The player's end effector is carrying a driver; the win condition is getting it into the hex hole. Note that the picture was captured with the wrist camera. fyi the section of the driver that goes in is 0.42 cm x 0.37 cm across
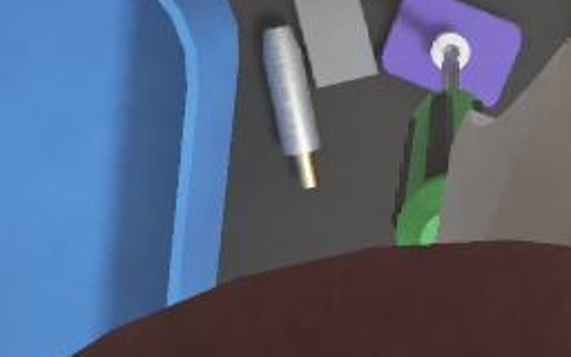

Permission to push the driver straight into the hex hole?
Yes. It's lined up and straight, so push it straight in.

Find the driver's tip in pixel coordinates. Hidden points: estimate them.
(450, 57)

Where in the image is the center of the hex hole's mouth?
(450, 52)

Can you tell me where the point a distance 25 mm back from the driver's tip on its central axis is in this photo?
(450, 75)

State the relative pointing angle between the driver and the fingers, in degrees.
0

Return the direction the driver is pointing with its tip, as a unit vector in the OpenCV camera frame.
[-0.02, -0.17, 0.99]

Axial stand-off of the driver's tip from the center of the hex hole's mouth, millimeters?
Unclear from nearly end-on: about 0 to 19 mm. A look from the side would help.

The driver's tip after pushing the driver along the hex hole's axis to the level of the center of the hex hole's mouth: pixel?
(450, 52)
